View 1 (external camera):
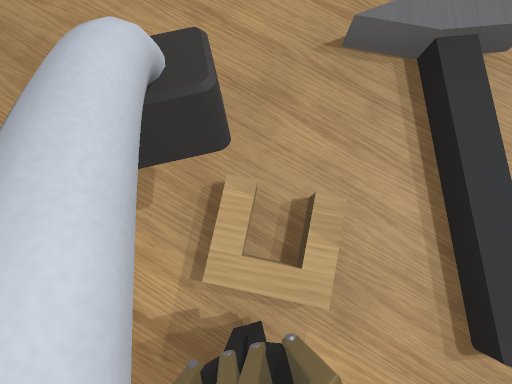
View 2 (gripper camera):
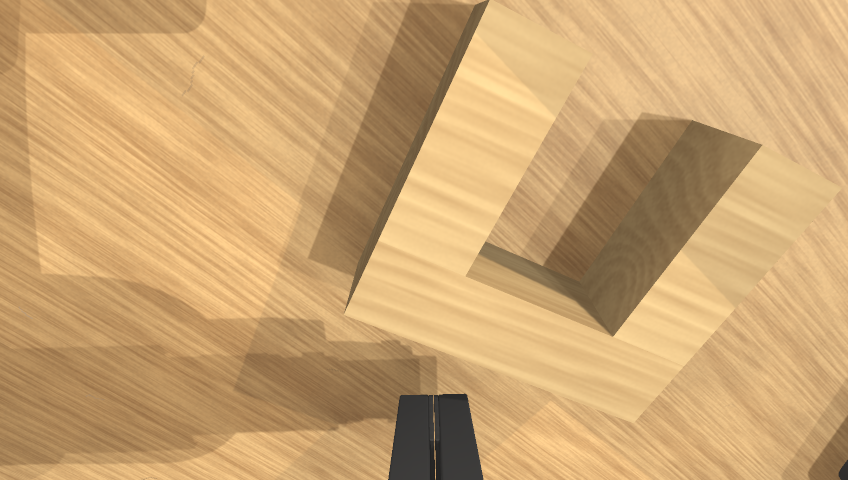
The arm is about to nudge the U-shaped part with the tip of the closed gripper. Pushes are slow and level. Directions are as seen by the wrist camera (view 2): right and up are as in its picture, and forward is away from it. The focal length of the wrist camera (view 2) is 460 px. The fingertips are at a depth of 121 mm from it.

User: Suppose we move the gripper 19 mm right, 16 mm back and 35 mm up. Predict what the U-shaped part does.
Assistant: It slides along with almost no turn.
